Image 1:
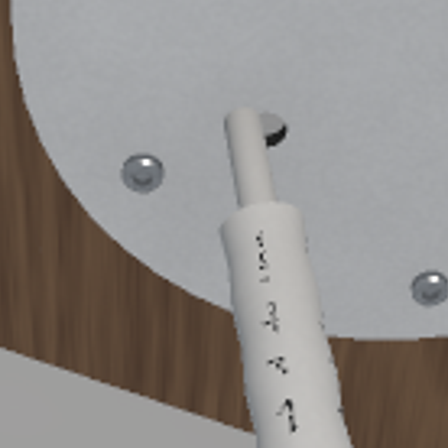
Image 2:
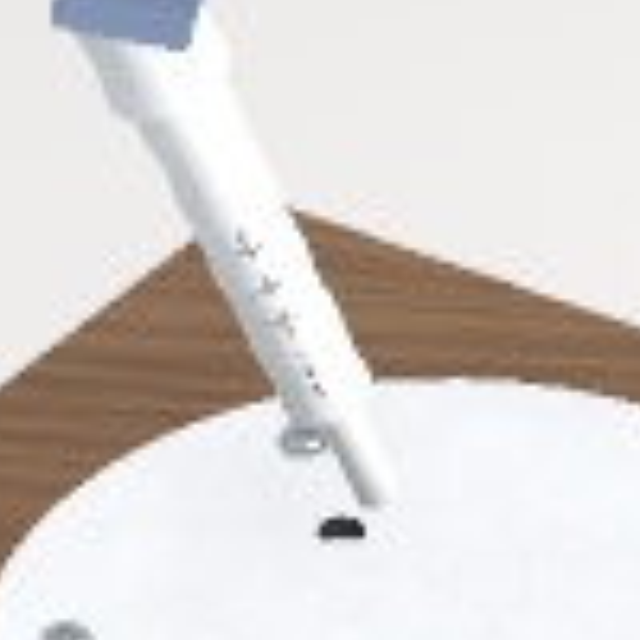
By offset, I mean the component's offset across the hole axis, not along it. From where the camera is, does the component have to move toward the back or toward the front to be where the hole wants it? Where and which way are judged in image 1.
back
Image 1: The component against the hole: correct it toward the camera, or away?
away
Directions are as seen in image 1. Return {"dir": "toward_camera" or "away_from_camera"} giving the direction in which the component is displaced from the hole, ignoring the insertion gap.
{"dir": "toward_camera"}
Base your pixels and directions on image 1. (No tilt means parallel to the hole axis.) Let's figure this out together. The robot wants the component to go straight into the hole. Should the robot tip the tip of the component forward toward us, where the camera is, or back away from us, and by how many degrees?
Back away from us, 19 degrees.
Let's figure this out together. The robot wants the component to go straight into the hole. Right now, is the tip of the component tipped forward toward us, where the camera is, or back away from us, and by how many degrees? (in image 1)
Forward toward us, 19 degrees.
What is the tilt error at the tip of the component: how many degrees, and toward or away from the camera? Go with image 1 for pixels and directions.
19° toward the camera
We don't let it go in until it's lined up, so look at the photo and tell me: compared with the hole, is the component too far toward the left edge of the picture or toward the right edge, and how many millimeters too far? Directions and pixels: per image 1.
Toward the left edge, 2 mm
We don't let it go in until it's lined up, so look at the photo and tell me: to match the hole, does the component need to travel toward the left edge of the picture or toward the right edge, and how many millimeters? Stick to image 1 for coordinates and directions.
Toward the right edge, 2 mm
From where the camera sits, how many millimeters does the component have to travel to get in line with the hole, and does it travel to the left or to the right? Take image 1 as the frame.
2 mm, to the right
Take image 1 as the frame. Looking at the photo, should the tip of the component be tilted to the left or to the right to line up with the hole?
To the right.
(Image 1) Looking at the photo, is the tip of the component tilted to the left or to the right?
To the left.
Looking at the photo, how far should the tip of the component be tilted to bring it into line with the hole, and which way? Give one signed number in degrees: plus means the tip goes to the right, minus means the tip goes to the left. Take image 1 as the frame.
8°
